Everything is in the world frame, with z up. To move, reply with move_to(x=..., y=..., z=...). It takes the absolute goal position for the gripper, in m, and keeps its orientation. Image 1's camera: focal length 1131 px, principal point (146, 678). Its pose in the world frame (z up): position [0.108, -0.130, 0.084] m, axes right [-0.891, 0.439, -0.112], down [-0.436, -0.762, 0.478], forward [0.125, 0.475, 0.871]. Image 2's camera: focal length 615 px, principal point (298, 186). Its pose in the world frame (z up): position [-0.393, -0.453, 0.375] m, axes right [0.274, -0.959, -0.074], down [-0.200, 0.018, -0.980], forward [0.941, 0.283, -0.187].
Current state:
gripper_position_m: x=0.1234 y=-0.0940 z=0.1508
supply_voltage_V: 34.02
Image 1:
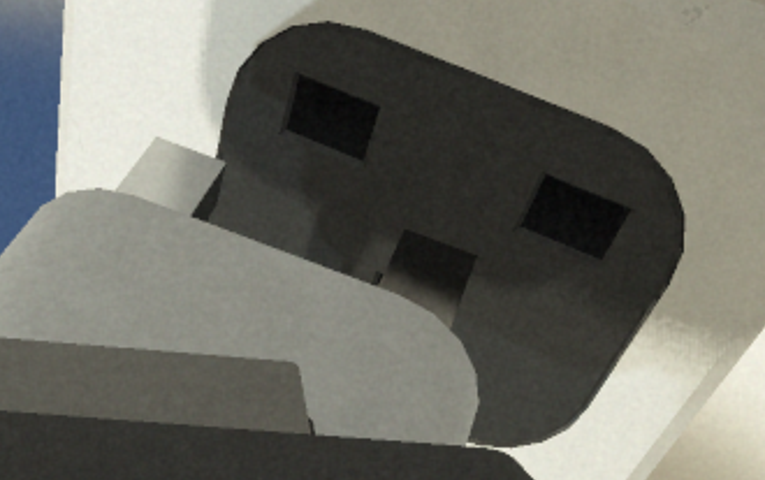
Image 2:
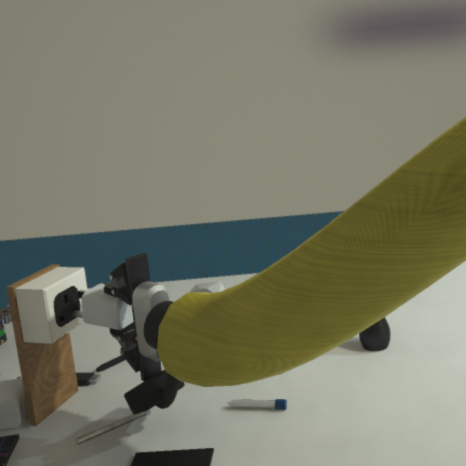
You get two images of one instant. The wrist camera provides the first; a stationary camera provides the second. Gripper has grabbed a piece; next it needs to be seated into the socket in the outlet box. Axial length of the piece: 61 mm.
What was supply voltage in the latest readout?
34.02 V
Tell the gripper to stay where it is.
move_to(x=0.1234, y=-0.0940, z=0.1508)
